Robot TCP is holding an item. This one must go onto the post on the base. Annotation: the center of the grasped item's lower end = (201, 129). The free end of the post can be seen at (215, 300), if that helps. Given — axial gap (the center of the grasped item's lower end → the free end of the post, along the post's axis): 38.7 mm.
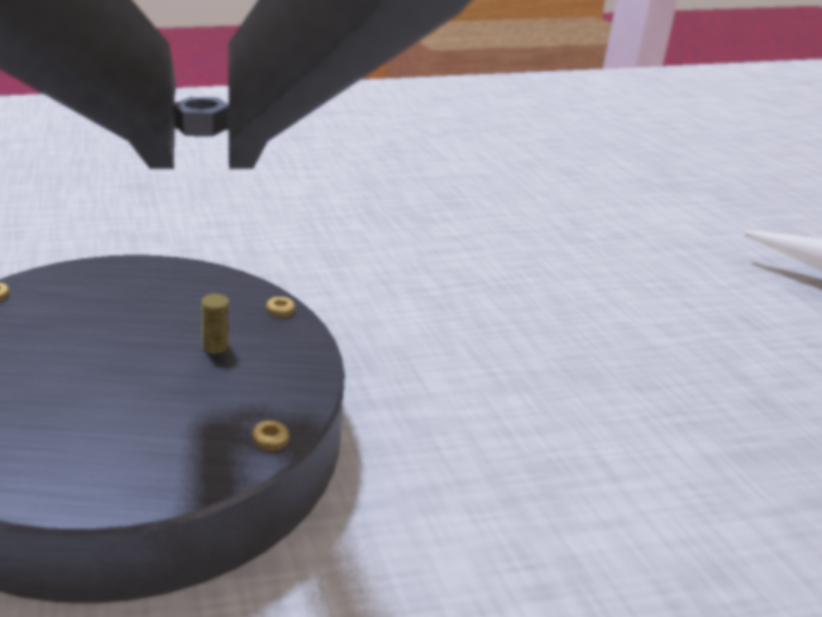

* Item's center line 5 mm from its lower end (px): (201, 104)
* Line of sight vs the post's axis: 59°
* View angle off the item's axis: 70°
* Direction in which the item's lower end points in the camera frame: [0.00, 0.89, 0.45]
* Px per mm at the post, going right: 4.6
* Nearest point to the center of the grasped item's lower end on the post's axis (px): (213, 129)
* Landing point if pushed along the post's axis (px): (203, 300)
